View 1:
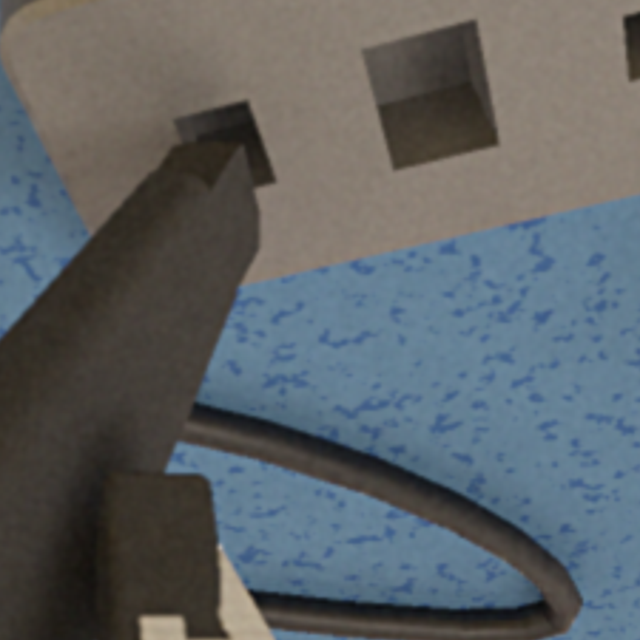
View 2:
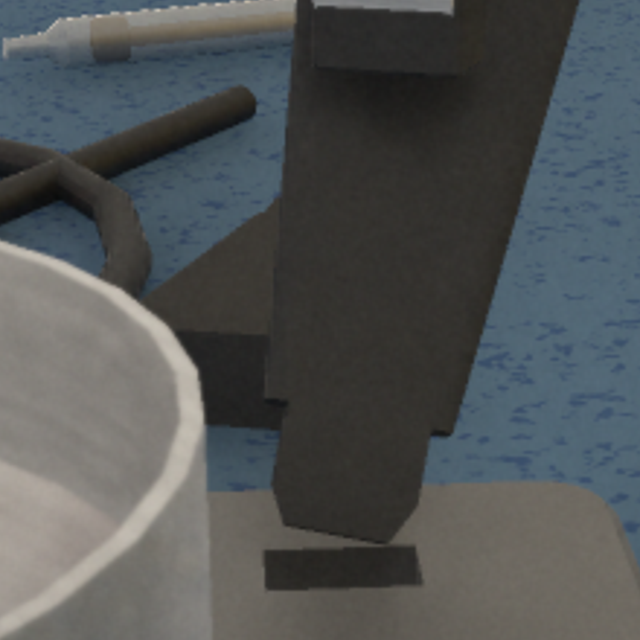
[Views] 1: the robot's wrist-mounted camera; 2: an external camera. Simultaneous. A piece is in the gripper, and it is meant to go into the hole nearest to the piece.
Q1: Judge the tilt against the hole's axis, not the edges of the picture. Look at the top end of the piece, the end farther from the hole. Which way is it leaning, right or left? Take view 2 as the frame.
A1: Right

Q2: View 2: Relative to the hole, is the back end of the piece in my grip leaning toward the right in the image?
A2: Yes

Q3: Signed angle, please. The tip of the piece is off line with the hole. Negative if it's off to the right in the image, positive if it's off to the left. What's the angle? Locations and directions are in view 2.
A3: 11°

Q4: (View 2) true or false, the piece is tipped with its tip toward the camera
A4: true
